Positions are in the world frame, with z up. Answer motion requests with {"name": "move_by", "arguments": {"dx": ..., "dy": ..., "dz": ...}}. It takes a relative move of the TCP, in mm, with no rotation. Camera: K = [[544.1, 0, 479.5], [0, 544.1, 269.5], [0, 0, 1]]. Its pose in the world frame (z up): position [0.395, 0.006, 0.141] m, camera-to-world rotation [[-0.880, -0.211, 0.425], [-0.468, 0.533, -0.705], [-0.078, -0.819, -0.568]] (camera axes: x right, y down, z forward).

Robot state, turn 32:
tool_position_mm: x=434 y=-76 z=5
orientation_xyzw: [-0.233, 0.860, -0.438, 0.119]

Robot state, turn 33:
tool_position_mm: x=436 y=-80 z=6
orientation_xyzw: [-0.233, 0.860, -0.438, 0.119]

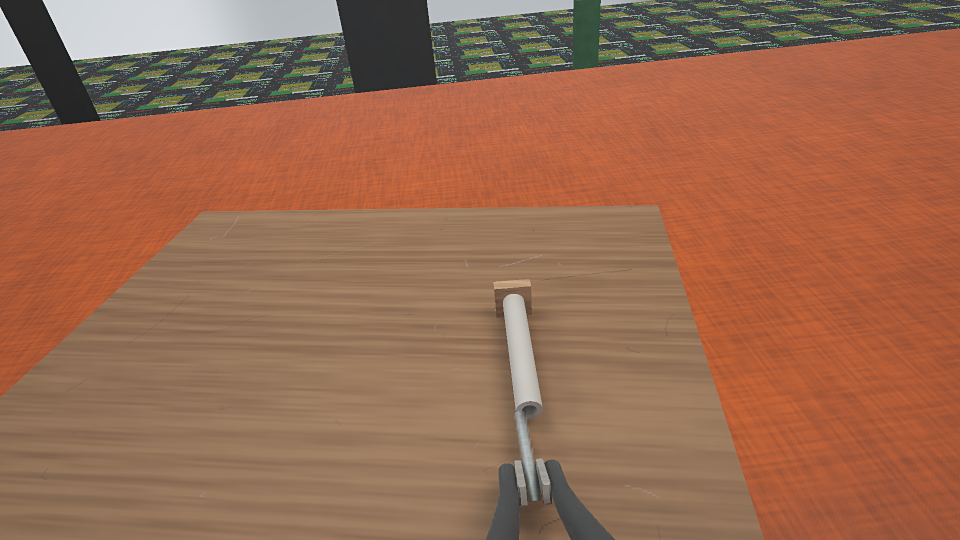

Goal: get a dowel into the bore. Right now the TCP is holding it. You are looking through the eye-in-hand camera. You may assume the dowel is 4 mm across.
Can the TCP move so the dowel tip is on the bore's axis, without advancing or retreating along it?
{"name": "move_by", "arguments": {"dx": -3, "dy": -2, "dz": 2}}

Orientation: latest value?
[-0.233, 0.860, -0.438, 0.119]
